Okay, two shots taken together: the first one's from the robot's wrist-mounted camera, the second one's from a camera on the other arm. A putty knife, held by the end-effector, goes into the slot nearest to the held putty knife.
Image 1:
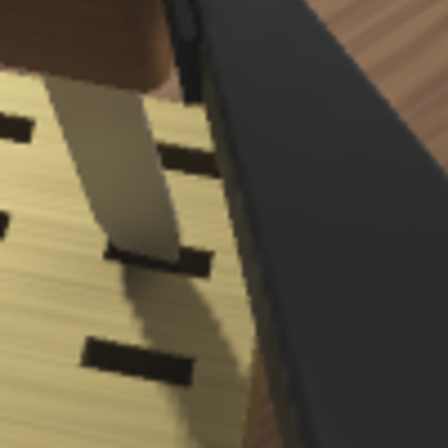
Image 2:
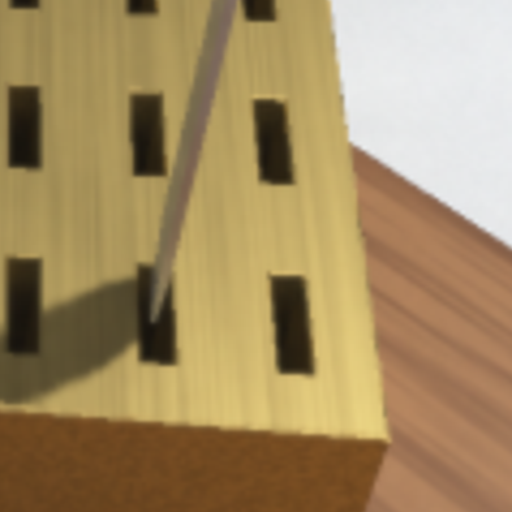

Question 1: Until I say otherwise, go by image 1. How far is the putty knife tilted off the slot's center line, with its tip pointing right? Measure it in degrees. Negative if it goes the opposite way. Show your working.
Tip at (147, 254)
50 mm back along its center line: (81, 57)
If it were straight, that would be at (132, 79)
The difference has a component of 49.5 px left
At about 8.93 px/mm, that's 49.5 / 8.93 = 5.5 mm
Its rear end leans asin(5.5 / 50) = 6° that way, so its tip points right
So: 6
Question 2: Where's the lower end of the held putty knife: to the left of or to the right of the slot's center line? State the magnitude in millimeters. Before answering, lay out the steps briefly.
Tip at (147, 254), slot at (158, 255)
Gap along the axis ≈ 0.7 mm
Pushed straight in, it lands at (147, 256)
Its miss has a component of 10.8 px left
Scale that way ≈ 7.52 px/mm
Offset = 10.8 / 7.52 = 1.4 mm
So: left, 1.4 mm
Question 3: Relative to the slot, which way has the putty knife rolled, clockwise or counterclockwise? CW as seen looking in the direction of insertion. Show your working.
Across its tip, its midline runs from (117, 247) to (177, 261)
Matched to the slot, that would run from (116, 249) to (178, 258)
So it's rolled about 5° clockwise
So: clockwise
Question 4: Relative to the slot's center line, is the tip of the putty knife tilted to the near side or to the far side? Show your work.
If it were straight, the putty knife would be seen about 21° from end-on
It's seen about 26° from end-on
Its rear end leans 26 - 21 = 5° to the far side, so its tip points to the near side
So: near side
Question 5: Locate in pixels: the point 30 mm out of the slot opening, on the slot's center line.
(151, 158)
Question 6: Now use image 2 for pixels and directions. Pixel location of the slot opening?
(156, 312)
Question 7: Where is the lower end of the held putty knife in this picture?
(153, 298)
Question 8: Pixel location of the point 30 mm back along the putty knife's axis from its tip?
(213, 48)
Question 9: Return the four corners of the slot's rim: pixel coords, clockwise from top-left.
(137, 263), (170, 265), (175, 364), (141, 361)
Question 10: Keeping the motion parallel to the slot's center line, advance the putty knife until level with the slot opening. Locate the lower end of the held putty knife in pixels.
(152, 302)
